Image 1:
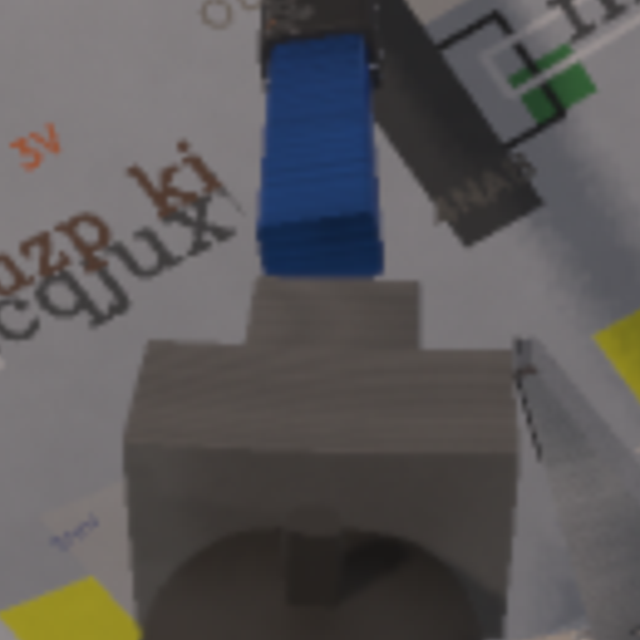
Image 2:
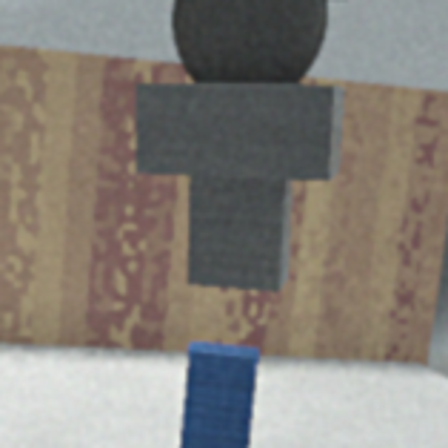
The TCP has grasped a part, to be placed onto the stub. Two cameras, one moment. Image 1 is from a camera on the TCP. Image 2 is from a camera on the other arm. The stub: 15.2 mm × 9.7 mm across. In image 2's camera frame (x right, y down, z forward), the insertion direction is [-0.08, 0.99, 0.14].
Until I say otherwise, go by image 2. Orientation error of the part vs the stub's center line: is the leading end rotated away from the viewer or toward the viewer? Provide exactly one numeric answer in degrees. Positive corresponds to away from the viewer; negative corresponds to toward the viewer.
4
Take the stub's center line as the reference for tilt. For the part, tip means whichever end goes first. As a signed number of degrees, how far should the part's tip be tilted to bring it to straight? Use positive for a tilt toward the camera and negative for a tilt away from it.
+4°
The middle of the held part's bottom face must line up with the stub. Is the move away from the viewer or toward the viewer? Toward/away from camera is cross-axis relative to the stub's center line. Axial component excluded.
away
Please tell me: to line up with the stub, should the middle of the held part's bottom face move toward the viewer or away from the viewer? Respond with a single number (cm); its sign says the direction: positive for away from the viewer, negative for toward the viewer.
0.2
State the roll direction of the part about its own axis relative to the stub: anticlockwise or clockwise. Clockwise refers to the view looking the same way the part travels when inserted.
clockwise
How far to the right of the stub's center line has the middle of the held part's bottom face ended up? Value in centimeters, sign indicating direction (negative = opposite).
0.2
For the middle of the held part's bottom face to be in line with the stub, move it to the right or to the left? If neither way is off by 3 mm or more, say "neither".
neither
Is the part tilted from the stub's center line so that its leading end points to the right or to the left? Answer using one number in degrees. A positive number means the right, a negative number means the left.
4
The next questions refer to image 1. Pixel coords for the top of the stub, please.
[320, 251]
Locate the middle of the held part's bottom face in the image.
[336, 323]
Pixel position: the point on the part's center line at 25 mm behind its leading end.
[326, 457]
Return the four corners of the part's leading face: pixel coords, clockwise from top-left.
[253, 274], [421, 278], [417, 369], [255, 365]
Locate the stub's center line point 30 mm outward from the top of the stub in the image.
[320, 379]
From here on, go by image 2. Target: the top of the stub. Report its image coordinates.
[224, 349]
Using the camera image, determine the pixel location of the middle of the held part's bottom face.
[238, 282]
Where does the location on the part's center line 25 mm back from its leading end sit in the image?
[242, 161]
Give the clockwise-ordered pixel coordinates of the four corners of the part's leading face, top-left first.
[185, 285], [201, 272], [288, 279], [279, 293]
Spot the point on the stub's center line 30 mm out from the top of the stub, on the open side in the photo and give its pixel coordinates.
[238, 209]
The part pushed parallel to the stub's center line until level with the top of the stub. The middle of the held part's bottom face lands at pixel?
[231, 352]
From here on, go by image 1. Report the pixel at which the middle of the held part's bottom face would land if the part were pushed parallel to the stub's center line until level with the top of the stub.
[335, 262]
